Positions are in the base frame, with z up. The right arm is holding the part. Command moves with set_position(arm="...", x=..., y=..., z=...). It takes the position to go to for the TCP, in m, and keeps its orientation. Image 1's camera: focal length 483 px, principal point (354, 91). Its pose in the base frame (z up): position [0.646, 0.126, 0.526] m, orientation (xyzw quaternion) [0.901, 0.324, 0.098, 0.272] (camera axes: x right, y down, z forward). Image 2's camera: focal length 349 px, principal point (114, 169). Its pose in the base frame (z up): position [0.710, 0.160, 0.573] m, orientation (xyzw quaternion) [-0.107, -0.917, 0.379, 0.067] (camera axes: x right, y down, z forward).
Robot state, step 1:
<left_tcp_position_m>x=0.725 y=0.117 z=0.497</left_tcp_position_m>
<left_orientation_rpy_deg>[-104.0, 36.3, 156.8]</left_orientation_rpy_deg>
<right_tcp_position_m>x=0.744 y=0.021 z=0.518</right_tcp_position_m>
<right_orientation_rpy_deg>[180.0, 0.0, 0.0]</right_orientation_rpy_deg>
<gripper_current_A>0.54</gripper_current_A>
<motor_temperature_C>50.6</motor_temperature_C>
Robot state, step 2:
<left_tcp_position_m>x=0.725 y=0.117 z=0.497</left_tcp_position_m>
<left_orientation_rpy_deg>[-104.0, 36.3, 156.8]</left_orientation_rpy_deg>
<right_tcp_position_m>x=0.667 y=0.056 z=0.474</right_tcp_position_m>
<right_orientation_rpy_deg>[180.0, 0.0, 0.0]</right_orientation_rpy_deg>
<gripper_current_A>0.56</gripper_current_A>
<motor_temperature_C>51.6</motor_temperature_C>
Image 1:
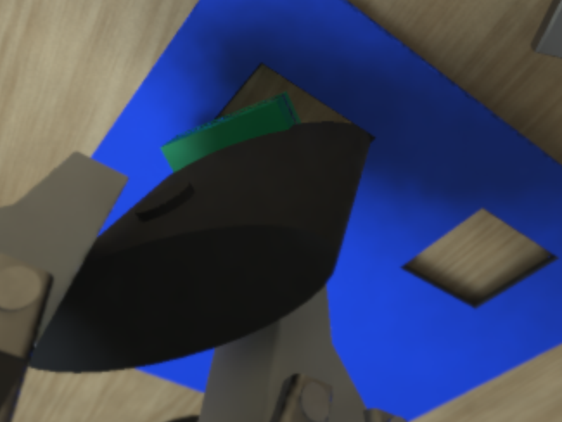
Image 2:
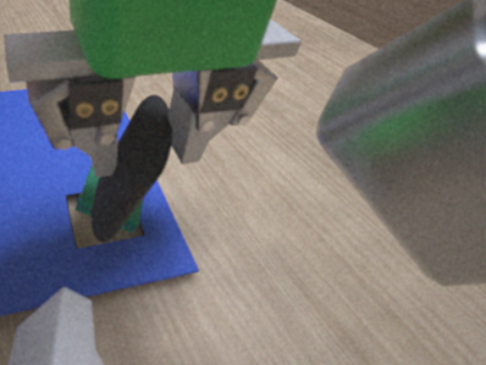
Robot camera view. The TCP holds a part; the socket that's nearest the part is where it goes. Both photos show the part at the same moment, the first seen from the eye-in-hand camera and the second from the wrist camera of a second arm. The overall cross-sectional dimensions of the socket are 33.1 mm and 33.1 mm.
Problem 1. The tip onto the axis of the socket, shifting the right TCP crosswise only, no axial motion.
set_position(arm="right", x=0.670, y=0.058, z=0.474)

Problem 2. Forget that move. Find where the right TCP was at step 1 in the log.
x=0.744 y=0.021 z=0.518

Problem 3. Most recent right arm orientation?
[180.0, 0.0, 0.0]
